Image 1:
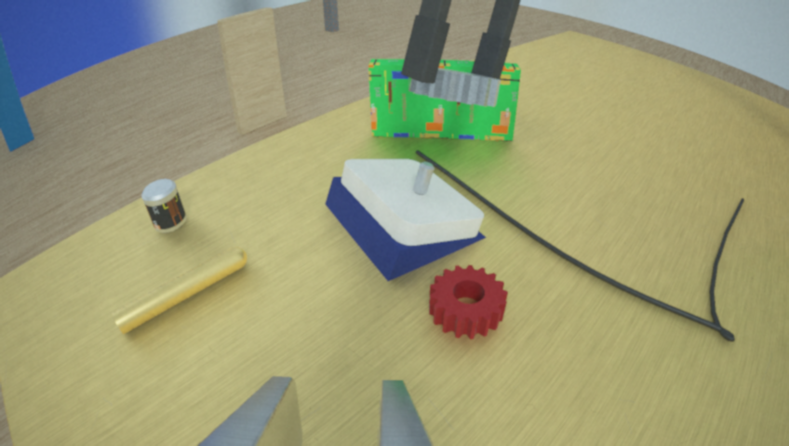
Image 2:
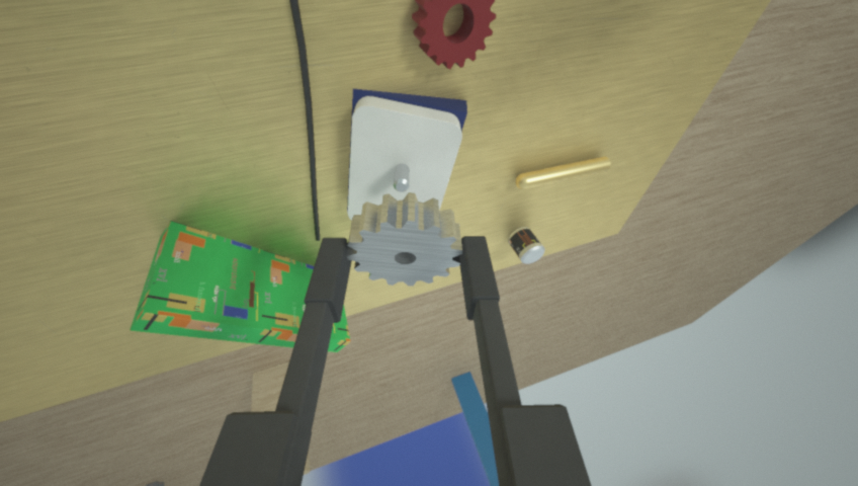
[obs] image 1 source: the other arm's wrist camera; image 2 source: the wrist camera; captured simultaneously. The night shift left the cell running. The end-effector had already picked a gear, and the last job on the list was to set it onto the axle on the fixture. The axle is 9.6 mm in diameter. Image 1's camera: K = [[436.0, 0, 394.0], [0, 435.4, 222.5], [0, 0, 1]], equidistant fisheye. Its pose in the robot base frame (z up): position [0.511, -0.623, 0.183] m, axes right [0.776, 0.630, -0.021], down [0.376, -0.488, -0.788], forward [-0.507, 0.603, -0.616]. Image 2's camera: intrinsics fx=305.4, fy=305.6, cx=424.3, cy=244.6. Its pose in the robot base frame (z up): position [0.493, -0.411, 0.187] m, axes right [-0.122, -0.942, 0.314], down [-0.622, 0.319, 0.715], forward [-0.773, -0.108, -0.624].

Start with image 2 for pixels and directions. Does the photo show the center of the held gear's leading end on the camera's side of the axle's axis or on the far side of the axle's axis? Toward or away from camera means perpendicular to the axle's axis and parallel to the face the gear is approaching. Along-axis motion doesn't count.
Camera's side

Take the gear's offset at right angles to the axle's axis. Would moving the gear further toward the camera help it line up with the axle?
No

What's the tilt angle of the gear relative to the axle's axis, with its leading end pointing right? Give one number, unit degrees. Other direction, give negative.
0

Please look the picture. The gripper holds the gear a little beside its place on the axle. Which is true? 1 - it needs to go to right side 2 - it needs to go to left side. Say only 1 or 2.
2

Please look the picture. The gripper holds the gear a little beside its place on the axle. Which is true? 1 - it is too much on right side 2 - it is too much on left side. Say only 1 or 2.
1

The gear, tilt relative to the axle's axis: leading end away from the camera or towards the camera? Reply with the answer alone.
Towards
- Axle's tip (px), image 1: (427, 164)
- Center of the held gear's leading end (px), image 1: (452, 97)
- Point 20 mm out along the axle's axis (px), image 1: (436, 134)
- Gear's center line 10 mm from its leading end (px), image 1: (455, 80)
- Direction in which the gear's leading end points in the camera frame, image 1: [-0.14, 0.91, 0.38]
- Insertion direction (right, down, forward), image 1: [-0.23, 0.85, 0.47]
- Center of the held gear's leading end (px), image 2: (405, 231)
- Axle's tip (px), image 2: (401, 187)
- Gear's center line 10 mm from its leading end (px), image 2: (405, 248)
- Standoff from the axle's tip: 46.6 mm
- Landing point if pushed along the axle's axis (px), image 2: (407, 177)
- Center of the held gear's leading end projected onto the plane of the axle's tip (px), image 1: (431, 169)

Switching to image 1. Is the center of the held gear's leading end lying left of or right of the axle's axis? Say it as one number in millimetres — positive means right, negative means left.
+3.1

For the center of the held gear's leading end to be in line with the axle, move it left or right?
Left

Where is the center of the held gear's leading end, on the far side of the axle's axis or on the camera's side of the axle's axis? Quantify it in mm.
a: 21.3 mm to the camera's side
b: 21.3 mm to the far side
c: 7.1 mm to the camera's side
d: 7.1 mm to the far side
c

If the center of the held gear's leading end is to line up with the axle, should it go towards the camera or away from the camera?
Away
